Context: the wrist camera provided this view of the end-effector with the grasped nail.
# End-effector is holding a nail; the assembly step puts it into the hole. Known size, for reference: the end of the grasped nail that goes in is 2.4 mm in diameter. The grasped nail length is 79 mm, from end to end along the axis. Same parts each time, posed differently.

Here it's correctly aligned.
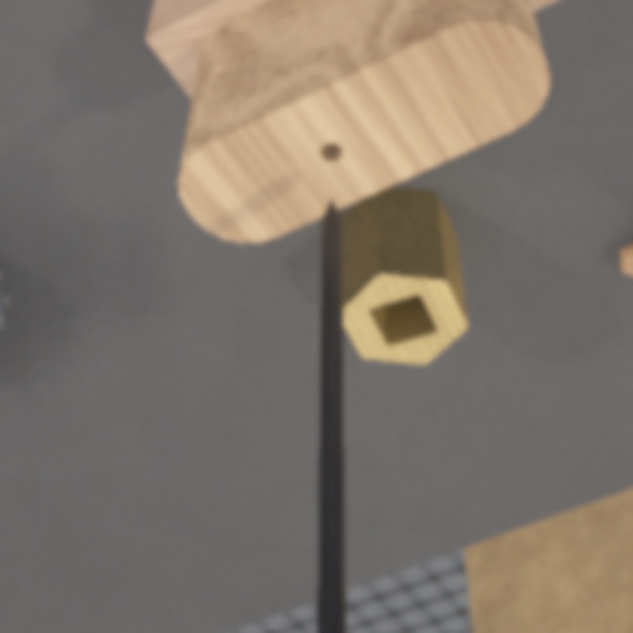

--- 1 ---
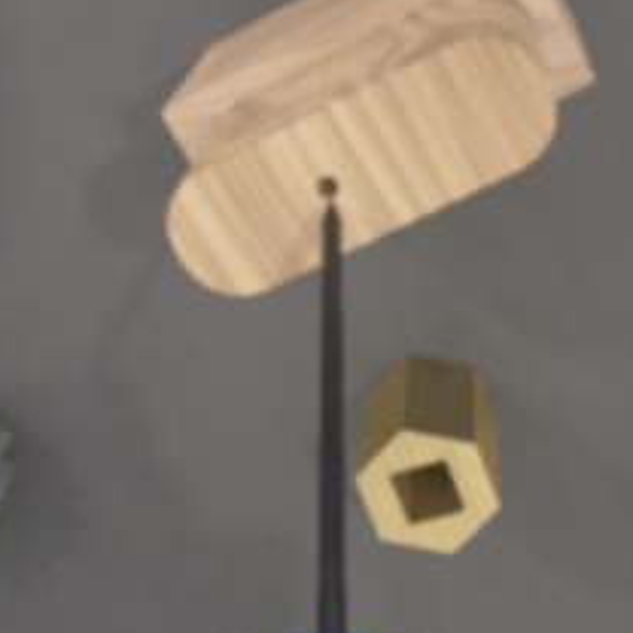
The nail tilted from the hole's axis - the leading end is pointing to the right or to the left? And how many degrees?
Left, 9 deg
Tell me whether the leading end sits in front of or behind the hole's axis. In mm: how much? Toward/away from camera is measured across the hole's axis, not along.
Behind, 1 mm

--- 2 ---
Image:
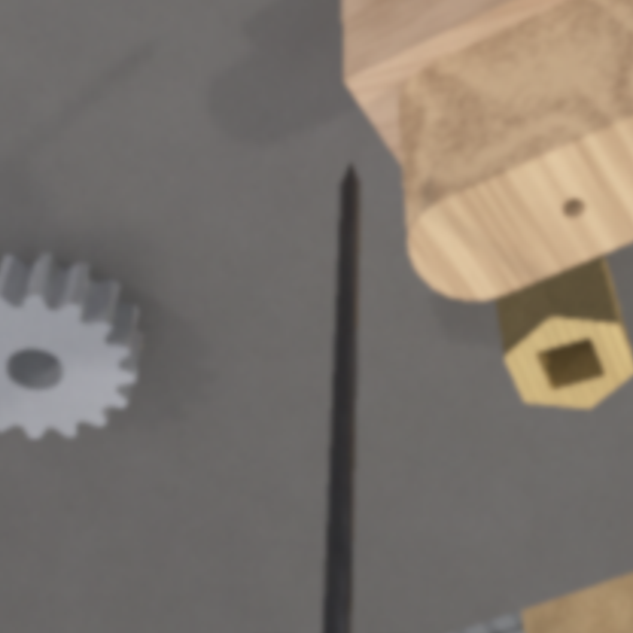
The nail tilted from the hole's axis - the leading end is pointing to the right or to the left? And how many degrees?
Right, 3 deg
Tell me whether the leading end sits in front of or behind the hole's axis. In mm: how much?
In front, 11 mm

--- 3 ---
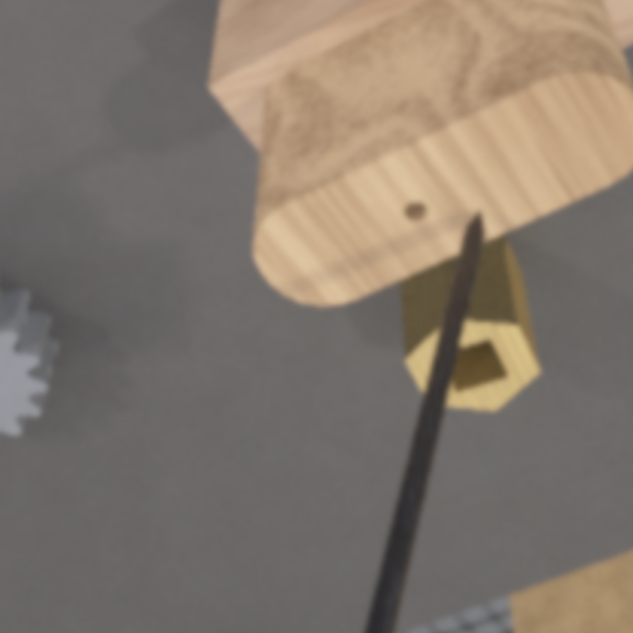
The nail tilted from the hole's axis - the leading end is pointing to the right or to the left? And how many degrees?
Right, 14 deg

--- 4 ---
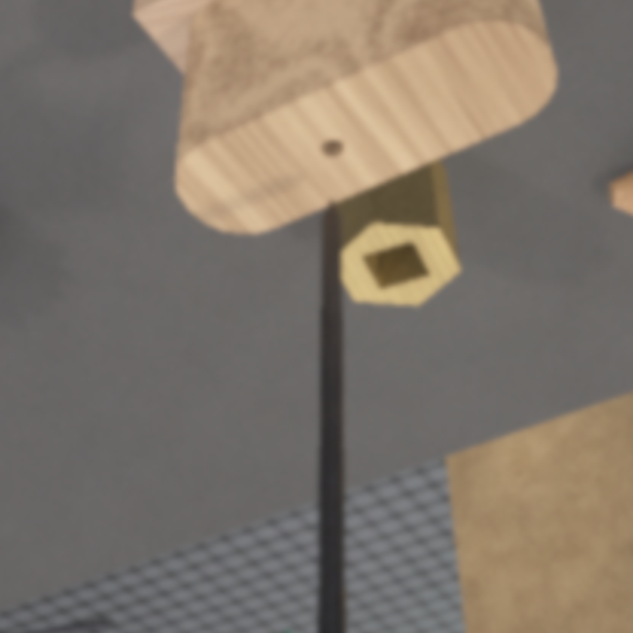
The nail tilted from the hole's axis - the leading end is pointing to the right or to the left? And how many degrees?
Right, 2 deg
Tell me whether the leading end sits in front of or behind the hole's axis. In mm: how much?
Behind, 2 mm
